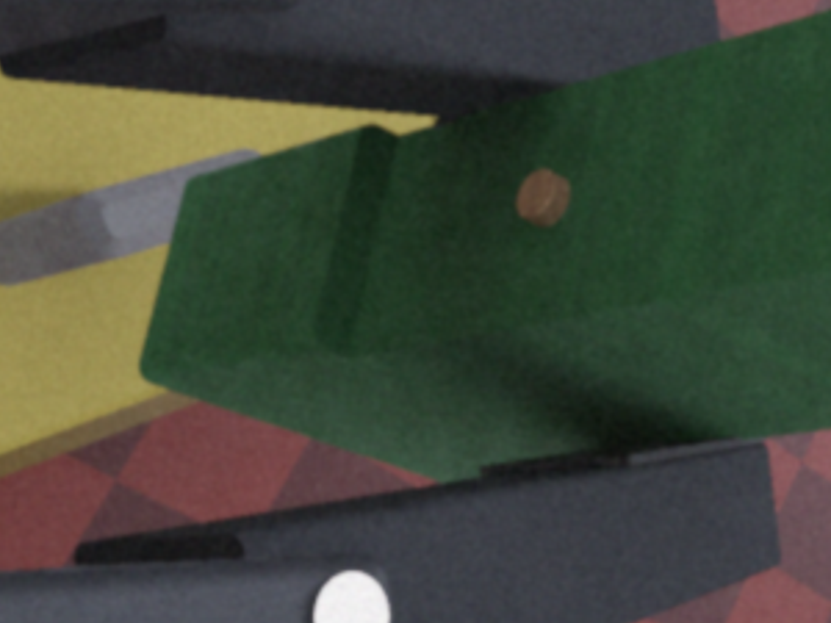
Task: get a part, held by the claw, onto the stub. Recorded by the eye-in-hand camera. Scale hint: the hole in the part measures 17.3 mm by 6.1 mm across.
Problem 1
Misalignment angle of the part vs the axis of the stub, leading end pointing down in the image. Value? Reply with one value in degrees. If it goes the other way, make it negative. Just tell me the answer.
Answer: 0.6
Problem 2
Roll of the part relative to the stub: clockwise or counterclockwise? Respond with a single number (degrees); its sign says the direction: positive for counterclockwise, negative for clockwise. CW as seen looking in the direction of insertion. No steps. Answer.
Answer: -39.6
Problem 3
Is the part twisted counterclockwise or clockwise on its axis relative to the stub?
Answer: clockwise
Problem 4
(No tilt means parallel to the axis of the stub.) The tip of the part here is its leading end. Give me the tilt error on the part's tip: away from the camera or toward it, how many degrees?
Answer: Toward the camera, 9.0°
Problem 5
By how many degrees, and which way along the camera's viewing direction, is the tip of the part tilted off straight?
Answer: 9.0° toward the camera
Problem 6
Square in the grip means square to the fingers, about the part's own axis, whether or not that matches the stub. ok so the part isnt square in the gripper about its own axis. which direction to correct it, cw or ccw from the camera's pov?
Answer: ccw
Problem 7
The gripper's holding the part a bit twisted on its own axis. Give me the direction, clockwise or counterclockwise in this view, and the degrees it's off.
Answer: Clockwise, 23.9°
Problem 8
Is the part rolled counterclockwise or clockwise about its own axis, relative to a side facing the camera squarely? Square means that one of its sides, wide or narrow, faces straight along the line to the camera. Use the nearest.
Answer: clockwise
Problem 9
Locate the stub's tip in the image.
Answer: (189, 199)
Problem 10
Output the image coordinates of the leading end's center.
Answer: (327, 338)
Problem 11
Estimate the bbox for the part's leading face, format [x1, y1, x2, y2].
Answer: [131, 170, 488, 486]
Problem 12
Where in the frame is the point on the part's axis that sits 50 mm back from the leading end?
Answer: (790, 248)
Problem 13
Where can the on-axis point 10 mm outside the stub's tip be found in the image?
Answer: (240, 184)
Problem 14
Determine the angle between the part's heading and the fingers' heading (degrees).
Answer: 83.2 degrees
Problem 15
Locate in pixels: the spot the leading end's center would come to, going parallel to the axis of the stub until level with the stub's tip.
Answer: (244, 351)
